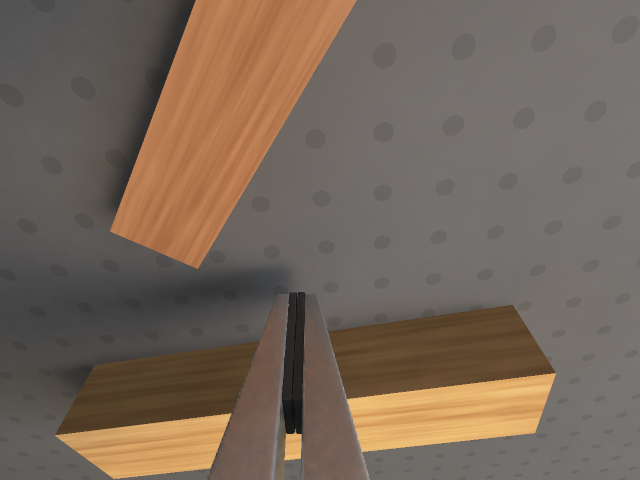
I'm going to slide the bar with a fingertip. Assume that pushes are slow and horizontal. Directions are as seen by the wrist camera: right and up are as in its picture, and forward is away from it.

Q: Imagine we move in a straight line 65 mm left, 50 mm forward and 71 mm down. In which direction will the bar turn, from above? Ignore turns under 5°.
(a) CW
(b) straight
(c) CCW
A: c

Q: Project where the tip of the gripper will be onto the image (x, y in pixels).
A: (170, 435)

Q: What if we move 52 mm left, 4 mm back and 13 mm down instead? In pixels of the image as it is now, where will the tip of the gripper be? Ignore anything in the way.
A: (138, 352)
